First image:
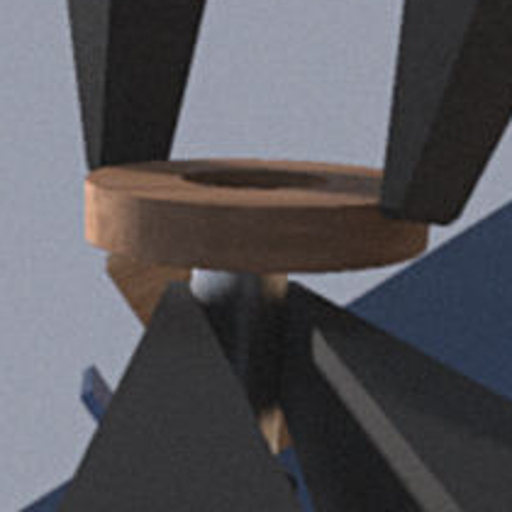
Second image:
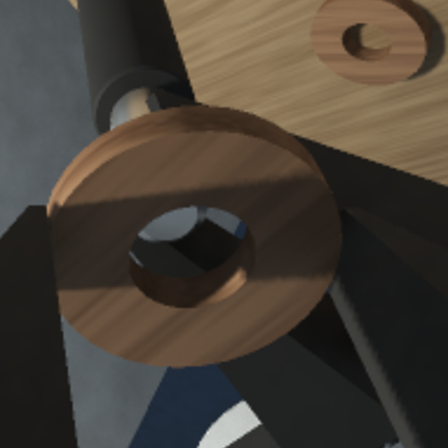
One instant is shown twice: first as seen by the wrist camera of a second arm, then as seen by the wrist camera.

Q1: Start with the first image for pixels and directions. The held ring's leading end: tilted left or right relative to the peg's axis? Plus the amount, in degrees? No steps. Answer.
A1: 0 deg

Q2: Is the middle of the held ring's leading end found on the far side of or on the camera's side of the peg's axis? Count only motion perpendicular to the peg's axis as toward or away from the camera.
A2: Camera's side
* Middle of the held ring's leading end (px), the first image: (251, 237)
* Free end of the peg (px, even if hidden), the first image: (241, 245)
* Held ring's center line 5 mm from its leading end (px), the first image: (252, 203)
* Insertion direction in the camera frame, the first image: [0.01, 0.96, 0.27]
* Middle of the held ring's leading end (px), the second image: (184, 229)
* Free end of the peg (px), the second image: (168, 216)
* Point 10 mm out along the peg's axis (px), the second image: (175, 251)
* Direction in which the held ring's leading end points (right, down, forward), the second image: [0.01, -0.58, 0.82]
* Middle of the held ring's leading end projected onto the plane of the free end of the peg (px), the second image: (183, 223)
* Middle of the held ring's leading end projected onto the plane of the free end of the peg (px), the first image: (250, 249)

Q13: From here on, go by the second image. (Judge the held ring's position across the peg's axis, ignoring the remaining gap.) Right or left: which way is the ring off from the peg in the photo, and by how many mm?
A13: Right, 2 mm

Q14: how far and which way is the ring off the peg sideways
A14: 2 mm right
